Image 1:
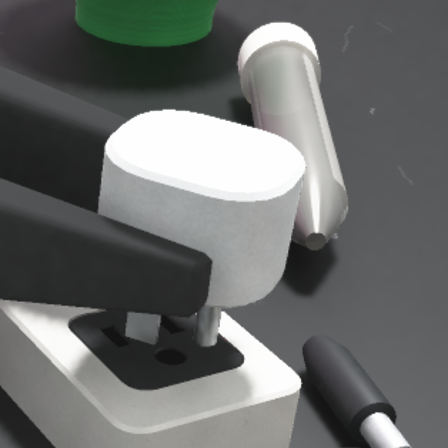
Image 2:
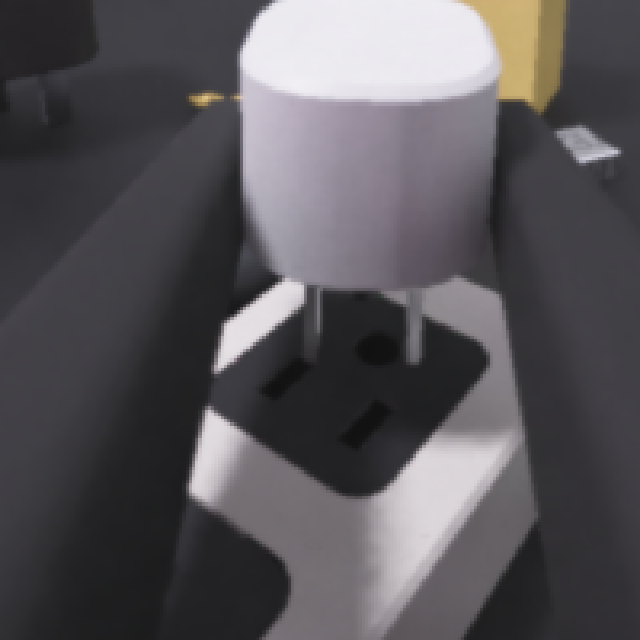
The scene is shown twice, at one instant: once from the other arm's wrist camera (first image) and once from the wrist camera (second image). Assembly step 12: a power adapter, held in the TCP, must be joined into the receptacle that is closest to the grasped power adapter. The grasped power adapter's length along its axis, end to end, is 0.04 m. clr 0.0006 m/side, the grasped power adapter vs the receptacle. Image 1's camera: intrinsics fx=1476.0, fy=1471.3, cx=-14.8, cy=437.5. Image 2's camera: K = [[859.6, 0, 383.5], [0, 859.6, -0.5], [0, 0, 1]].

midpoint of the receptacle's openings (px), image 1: [155, 341]
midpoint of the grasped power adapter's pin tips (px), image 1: [176, 332]
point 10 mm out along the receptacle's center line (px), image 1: [160, 298]
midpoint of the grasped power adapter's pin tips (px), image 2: [363, 320]
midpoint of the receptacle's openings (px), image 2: [350, 373]
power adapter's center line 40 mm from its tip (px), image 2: [372, 33]
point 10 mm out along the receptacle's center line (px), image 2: [350, 308]
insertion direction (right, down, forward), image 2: [-0.01, 0.95, 0.32]
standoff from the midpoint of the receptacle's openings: 4 mm
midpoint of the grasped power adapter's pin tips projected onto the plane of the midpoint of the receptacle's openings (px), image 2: [363, 347]
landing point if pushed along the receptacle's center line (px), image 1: [174, 351]
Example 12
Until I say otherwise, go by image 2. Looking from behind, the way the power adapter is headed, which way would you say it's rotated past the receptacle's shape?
Counterclockwise.
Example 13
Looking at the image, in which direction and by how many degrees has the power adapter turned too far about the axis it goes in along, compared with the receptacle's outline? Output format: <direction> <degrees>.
counterclockwise 36
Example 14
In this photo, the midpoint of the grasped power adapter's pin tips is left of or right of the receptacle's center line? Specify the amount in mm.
right, 2 mm
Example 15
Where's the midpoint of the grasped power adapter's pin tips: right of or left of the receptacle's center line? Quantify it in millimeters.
right, 2 mm
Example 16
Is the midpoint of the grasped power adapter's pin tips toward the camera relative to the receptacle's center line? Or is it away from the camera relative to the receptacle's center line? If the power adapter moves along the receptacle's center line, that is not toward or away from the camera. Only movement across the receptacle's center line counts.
away
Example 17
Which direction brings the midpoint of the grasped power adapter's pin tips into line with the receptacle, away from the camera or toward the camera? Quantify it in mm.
toward, 5 mm
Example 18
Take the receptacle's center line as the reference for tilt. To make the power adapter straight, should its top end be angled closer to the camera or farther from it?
It should be angled closer to the camera.
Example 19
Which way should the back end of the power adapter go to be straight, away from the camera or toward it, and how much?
Toward the camera, 2 degrees.
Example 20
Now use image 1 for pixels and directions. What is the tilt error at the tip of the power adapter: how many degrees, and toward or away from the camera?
2° away from the camera
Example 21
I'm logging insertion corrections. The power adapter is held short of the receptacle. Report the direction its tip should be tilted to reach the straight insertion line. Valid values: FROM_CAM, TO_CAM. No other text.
TO_CAM
